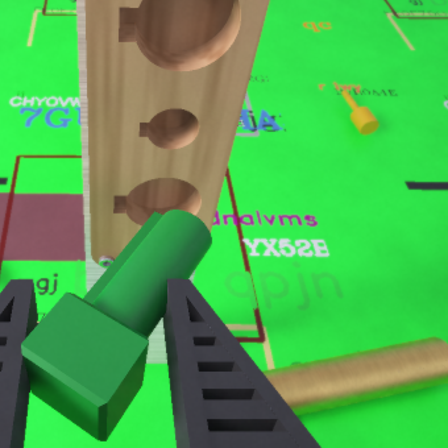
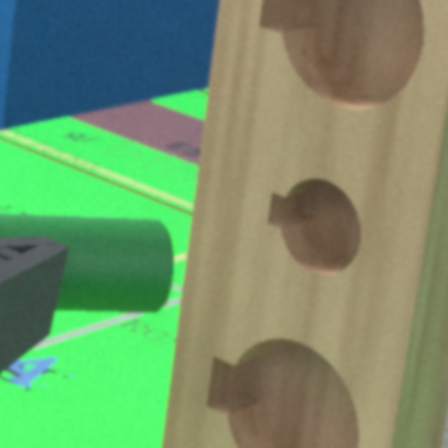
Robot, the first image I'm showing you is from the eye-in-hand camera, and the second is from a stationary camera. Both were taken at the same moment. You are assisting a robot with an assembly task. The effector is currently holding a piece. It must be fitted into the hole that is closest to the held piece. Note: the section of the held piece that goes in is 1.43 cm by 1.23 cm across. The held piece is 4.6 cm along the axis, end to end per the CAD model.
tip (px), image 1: [187, 229]
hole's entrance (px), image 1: [172, 129]
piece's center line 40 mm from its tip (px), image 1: [81, 372]
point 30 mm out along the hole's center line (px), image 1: [185, 213]
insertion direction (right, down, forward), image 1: [0.00, -0.75, 0.66]
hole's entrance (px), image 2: [319, 226]
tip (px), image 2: [161, 266]
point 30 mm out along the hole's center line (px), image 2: [189, 267]
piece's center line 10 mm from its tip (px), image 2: [87, 263]
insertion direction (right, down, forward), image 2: [0.69, -0.13, 0.72]
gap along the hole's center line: 35.9 mm
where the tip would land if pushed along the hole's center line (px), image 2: [320, 217]
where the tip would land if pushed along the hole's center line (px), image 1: [172, 125]

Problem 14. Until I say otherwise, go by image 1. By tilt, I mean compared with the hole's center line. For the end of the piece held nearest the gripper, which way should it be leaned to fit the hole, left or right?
right

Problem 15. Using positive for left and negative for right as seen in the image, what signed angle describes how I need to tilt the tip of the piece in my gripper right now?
33°

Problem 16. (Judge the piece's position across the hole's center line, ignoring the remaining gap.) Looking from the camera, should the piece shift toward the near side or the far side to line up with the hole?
Far side

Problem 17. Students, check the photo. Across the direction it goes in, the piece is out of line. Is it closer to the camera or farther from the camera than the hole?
Closer

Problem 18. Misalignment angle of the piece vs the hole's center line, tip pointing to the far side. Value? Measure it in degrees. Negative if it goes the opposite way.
9

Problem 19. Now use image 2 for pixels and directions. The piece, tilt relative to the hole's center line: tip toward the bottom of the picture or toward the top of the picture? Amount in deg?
down, 18°

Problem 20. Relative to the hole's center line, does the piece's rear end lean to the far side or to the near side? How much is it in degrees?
far side, 30°

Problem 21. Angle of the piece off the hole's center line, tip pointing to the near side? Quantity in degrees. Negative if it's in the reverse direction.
30
